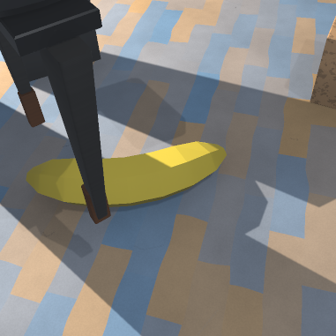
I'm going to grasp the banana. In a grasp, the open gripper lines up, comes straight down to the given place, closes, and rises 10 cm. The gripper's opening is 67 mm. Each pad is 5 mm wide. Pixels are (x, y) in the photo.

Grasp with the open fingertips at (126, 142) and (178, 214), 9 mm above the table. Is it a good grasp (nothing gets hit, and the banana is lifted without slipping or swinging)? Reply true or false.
true
